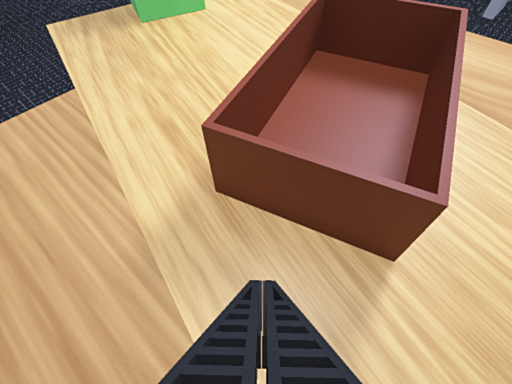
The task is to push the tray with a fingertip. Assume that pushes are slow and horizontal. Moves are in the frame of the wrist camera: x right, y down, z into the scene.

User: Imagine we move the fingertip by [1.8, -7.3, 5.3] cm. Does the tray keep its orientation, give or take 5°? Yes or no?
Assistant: No
